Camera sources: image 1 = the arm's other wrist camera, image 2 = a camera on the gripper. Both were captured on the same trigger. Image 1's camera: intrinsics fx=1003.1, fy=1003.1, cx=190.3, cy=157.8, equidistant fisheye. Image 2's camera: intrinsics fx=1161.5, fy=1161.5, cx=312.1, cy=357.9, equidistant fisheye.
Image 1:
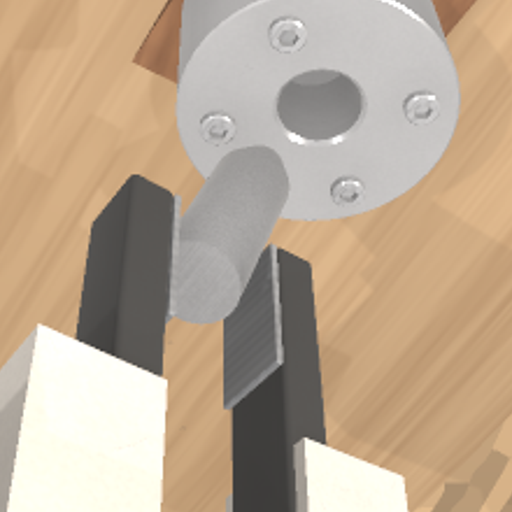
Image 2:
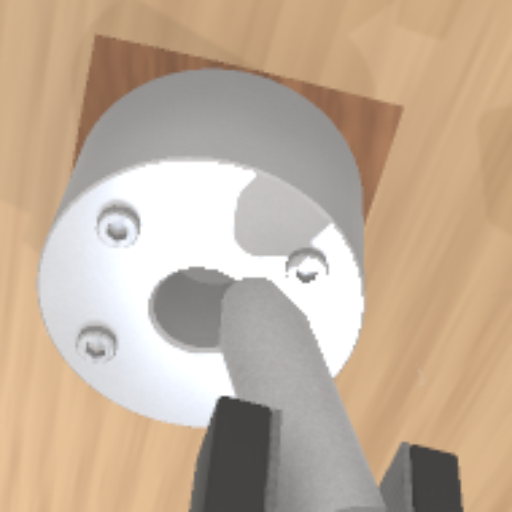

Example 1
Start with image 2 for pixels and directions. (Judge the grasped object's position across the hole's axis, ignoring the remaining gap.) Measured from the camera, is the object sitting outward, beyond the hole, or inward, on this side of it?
Inward
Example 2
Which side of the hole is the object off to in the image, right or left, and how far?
Right, 7.2 mm
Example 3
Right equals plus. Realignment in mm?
-7.2 mm
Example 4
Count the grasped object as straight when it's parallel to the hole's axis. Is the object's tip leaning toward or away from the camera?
It's leaning toward the camera.
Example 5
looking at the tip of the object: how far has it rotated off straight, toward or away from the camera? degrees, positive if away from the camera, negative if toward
-8°
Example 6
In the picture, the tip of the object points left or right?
left
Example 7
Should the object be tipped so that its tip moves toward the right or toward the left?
Its tip should move toward the right.
